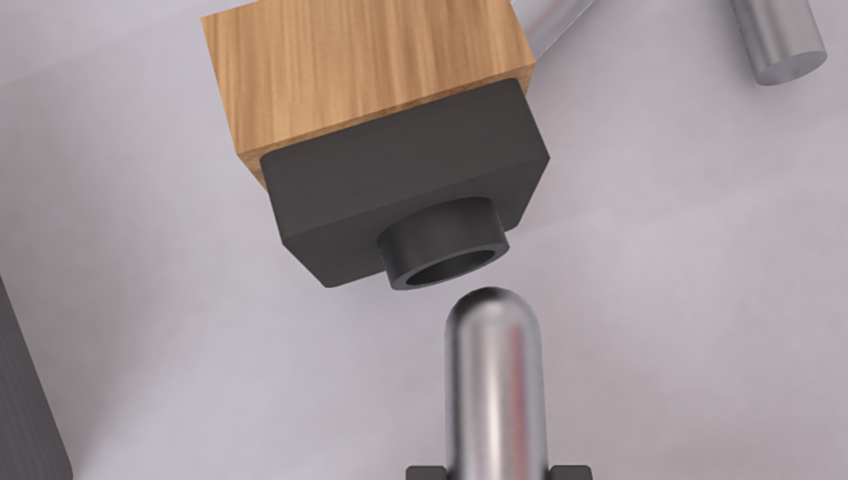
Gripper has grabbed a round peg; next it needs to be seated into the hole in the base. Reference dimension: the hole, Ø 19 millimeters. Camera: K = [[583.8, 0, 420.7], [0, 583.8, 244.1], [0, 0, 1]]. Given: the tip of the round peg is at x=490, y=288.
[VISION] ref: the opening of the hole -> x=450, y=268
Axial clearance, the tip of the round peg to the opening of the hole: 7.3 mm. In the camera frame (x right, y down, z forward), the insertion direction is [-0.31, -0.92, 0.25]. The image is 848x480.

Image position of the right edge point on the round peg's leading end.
x=499, y=287

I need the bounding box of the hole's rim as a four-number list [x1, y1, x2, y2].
[405, 249, 495, 285]

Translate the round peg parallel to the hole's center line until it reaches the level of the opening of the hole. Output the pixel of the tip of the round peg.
x=477, y=252

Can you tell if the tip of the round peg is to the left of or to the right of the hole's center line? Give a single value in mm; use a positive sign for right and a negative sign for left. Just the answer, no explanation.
6

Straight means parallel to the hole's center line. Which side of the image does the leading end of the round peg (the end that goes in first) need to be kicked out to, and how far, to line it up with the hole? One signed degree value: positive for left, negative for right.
18°

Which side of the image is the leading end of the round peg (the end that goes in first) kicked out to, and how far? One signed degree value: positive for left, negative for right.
-18°

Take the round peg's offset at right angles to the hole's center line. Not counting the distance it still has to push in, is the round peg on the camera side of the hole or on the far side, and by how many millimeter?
On the camera side, 6 mm.

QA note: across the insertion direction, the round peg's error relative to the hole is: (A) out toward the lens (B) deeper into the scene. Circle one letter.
A
